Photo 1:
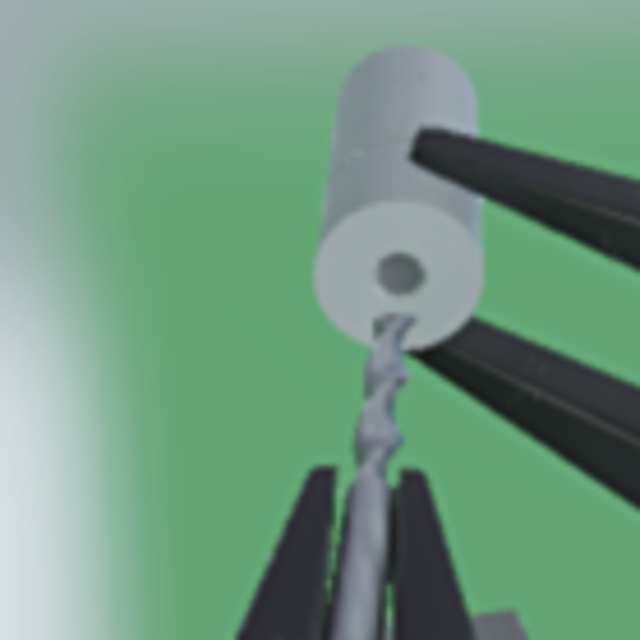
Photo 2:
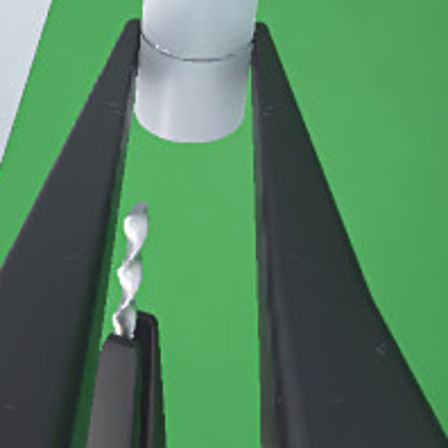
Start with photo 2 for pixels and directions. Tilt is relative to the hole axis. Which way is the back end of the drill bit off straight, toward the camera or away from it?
Away from the camera, by 3.1°.
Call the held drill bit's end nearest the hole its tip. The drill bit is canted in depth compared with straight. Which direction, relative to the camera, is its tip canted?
Toward the camera
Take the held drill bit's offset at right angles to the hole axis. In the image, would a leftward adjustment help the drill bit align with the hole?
No
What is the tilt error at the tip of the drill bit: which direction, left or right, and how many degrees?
Right, 1.9°
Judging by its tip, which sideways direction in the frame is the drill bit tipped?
Right
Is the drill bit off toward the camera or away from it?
away
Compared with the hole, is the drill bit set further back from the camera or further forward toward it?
Further back
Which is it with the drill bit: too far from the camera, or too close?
Too far from the camera, 3.1 mm.
